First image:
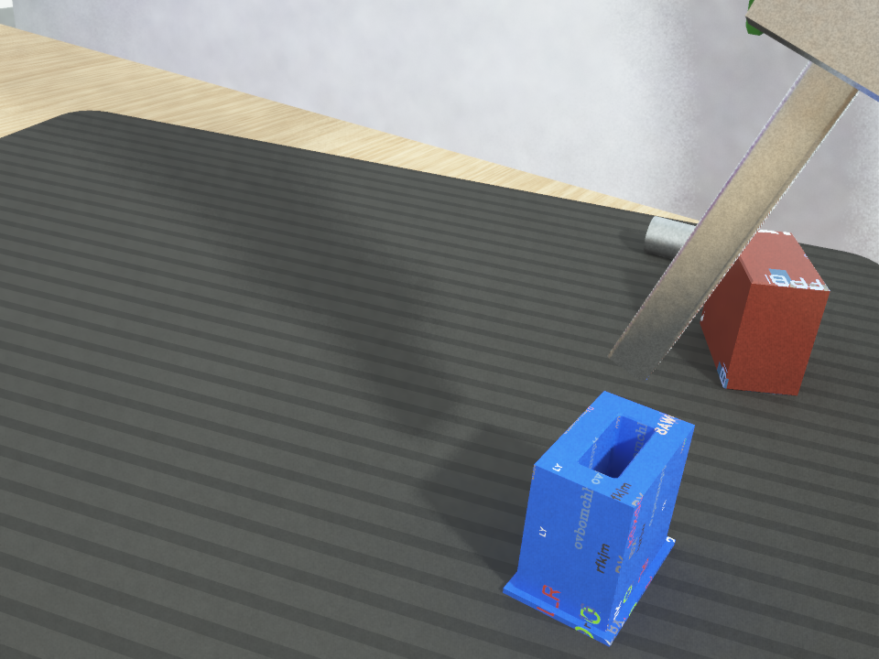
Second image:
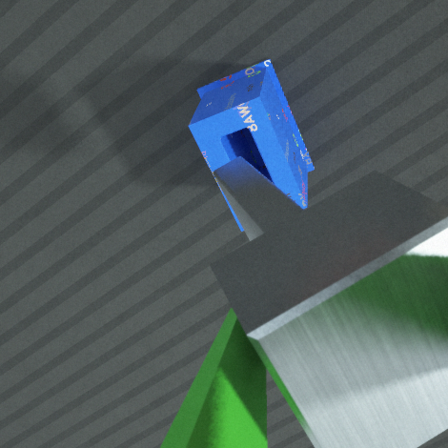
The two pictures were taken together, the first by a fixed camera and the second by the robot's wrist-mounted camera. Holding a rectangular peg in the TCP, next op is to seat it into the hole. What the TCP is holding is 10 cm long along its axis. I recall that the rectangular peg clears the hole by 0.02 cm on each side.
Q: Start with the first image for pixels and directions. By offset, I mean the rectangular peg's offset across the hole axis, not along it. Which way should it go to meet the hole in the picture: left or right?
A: Left
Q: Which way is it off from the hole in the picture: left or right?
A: Right
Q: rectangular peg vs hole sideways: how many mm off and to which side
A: 1 mm, right
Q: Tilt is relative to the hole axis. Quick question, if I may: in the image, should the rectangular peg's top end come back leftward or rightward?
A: It should come back 20° leftward.
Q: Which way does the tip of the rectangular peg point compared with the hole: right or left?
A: Left
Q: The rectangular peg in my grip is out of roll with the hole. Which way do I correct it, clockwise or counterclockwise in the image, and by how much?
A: Clockwise, by 2°.
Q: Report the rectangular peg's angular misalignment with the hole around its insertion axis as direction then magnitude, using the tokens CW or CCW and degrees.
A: CCW 2
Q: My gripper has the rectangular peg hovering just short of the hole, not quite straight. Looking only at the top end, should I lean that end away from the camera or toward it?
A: Away from the camera.
